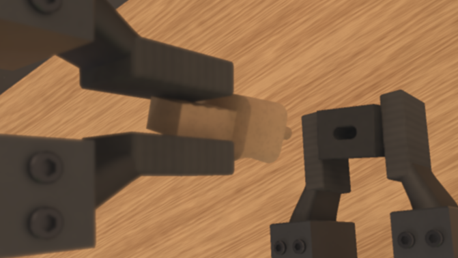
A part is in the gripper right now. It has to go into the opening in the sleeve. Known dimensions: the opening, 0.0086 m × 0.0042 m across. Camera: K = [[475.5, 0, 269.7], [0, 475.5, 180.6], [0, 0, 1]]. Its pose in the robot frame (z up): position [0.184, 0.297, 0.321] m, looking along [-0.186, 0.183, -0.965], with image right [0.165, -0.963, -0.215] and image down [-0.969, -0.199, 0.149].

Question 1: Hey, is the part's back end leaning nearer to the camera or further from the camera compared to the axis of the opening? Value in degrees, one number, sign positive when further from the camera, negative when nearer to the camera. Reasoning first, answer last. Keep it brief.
Leading end at (281,131)
30 mm back along its center line: (204,122)
If it were straight, that would be at (205,128)
The difference has a component of 1.4 px further from the camera
At about 2.89 px/mm, that's 1.4 / 2.89 = 0.5 mm
Its back end leans asin(0.5 / 30) = 1° that way, so its leading end points nearer to the camera
Answer: 1
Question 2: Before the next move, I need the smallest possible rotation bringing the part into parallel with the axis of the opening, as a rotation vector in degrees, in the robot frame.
[1, -2, 1]
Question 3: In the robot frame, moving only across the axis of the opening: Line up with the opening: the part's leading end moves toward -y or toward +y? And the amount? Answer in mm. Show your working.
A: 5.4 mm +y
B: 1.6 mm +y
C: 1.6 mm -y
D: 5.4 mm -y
Move toward the bottom of the picture ≈ -0.5 mm, along [-0.99, -0.13, 0.06]
Move further from the camera ≈ -6.2 mm, along [-0.14, 0.88, -0.45]
y: -0.5 × -0.13 + -6.2 × 0.88 = -5.4 mm
Answer: D
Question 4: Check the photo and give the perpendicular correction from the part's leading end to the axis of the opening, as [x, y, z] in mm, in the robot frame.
[1.4, -5.4, 2.7]
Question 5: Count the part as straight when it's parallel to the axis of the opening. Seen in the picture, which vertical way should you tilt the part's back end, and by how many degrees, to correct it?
Down, 3°
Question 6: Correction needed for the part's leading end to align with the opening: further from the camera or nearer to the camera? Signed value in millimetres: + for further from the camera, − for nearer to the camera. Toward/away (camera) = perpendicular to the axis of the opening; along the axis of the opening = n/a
-6.2
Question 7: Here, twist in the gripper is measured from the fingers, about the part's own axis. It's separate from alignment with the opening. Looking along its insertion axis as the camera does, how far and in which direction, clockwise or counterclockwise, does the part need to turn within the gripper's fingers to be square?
It needs to turn 16° counterclockwise in the fingers.
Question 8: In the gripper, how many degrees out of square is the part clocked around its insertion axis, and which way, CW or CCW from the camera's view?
16° CW
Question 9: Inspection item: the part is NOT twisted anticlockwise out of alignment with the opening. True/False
True
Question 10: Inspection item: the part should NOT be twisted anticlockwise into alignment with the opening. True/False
False
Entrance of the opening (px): (344,132)
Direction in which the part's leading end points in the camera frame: [0.64, 0.00, 0.77]
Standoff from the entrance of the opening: 25.0 mm
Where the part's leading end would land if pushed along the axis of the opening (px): (327,133)
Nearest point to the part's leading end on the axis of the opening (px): (299,130)
